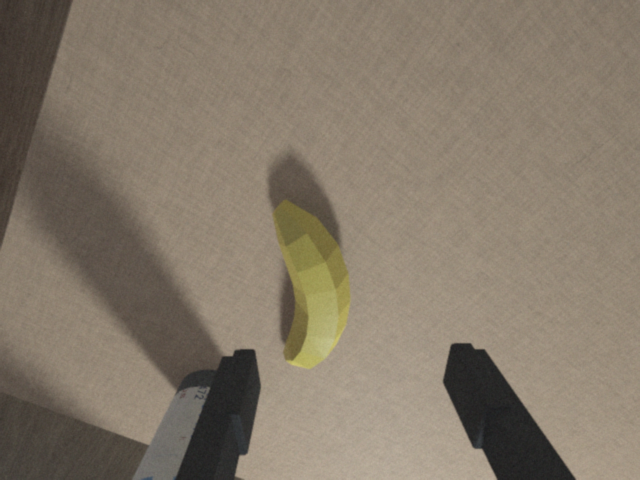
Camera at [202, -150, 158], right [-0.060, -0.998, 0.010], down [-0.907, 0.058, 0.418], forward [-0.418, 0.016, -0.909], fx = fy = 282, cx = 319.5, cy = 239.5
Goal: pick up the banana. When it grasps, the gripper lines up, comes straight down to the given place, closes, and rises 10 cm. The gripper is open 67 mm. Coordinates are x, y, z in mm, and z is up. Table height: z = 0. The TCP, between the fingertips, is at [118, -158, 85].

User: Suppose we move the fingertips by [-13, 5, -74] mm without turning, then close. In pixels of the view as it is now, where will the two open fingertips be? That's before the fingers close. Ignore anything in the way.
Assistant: [275, 283] and [384, 280]

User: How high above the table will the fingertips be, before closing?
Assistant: 11 mm

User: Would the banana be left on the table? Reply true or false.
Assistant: false
